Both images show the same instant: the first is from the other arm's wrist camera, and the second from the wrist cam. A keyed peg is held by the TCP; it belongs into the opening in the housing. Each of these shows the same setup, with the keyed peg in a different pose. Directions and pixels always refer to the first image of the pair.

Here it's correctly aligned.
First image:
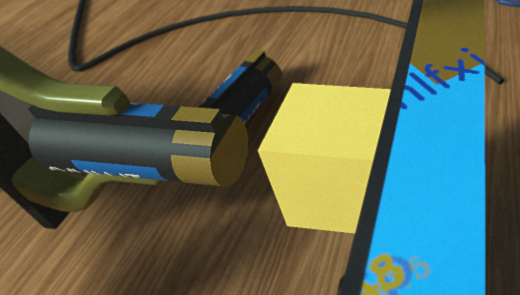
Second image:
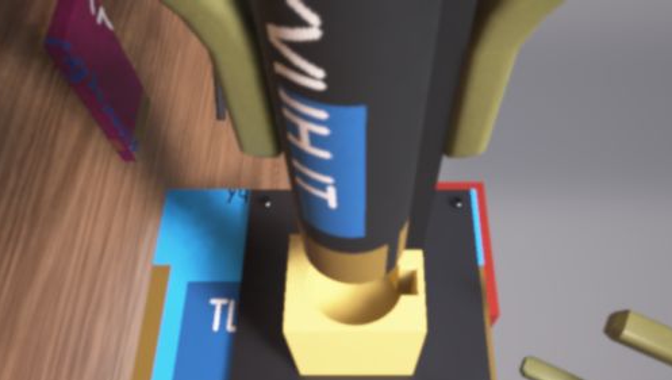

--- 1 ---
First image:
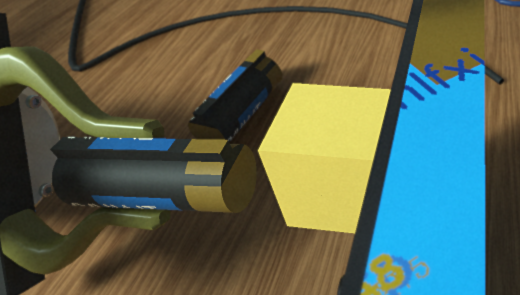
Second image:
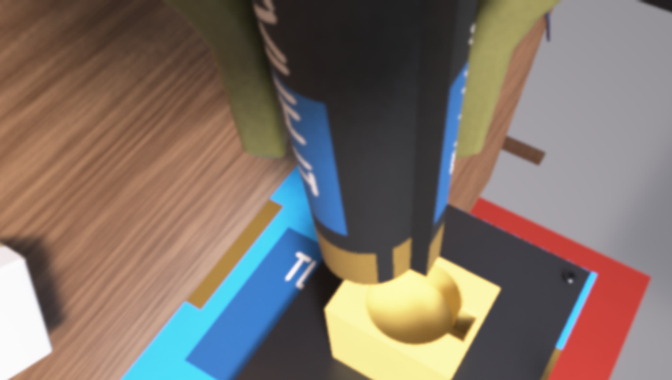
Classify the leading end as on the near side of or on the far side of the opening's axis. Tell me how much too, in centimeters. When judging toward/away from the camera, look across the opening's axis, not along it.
Far side, 0.78 cm
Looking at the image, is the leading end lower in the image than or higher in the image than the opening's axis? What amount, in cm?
Lower, 0.78 cm
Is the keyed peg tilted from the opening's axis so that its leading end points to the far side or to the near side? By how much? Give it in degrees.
Near side, 2 deg
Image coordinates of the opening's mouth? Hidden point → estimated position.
(290, 155)

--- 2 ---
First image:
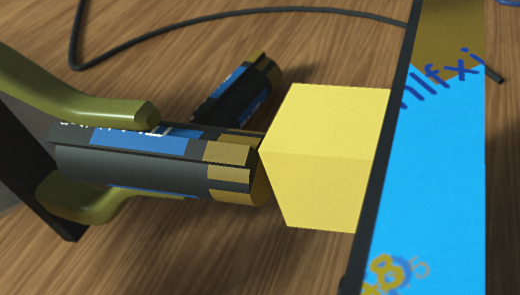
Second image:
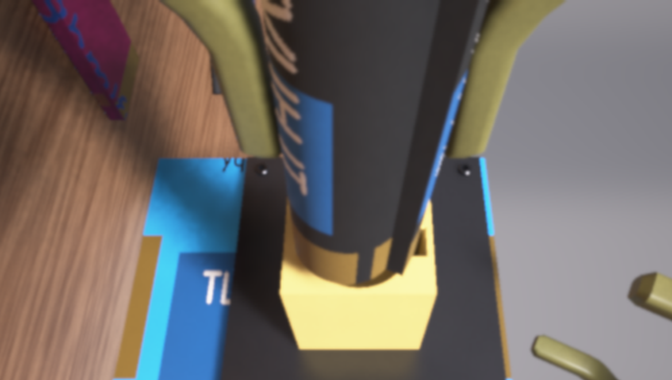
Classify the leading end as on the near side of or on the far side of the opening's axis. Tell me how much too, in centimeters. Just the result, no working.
Near side, 0.04 cm
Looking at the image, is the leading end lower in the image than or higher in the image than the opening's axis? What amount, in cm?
Lower, 0.45 cm
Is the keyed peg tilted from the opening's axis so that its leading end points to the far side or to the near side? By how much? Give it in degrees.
Far side, 3 deg
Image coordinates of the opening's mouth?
(290, 155)

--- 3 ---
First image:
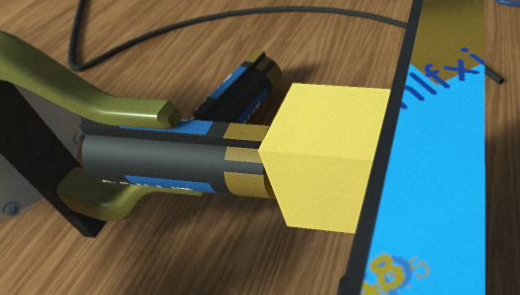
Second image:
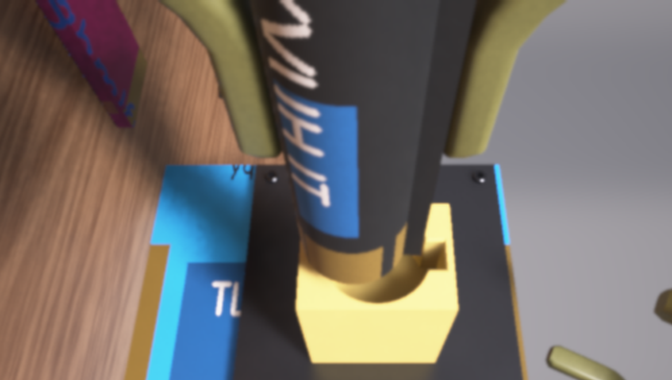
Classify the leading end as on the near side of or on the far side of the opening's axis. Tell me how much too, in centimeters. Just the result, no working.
Far side, 0.41 cm
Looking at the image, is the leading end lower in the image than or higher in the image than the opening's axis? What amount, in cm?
Lower, 0.24 cm
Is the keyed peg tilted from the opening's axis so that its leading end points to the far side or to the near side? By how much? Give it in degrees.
0 deg
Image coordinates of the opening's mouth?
(290, 155)

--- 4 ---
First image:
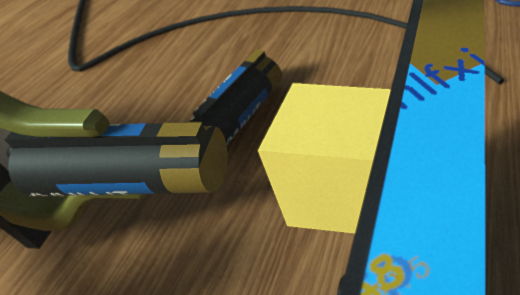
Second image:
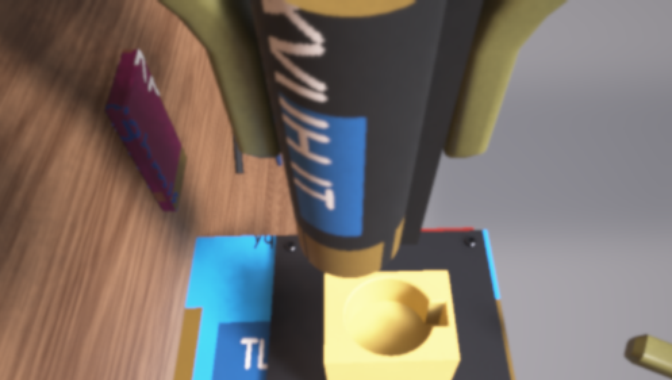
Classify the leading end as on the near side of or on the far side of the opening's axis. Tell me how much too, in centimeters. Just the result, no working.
Far side, 0.94 cm
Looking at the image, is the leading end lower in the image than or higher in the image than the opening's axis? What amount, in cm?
Lower, 0.30 cm
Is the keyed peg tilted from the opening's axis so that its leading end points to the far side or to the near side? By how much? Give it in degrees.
Far side, 7 deg
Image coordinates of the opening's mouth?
(290, 155)
